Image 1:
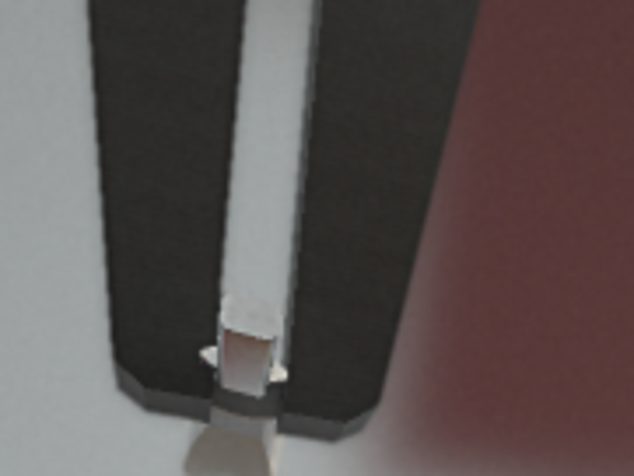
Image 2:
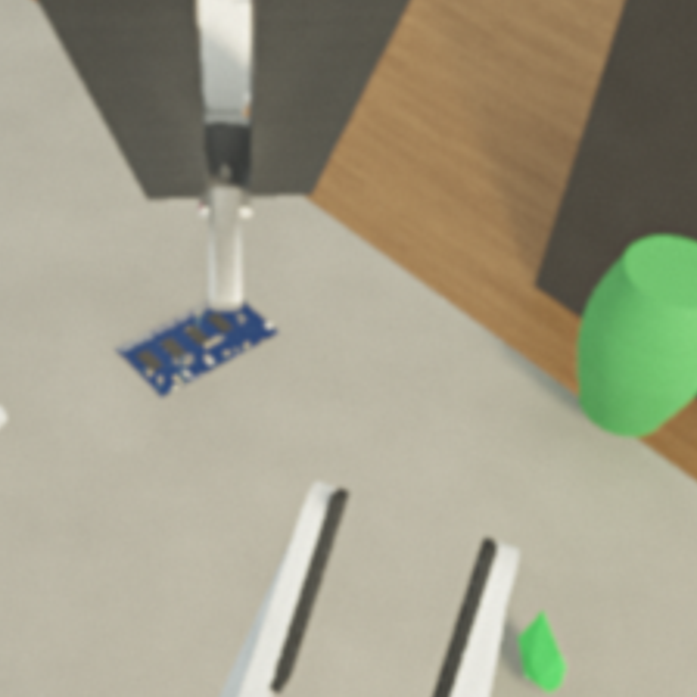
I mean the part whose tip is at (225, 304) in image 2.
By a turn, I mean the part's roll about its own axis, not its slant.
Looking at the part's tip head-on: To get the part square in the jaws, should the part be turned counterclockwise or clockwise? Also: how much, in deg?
counterclockwise, 5 degrees
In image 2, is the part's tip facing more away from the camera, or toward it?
toward
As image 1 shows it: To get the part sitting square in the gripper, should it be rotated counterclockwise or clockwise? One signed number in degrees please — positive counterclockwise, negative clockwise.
5
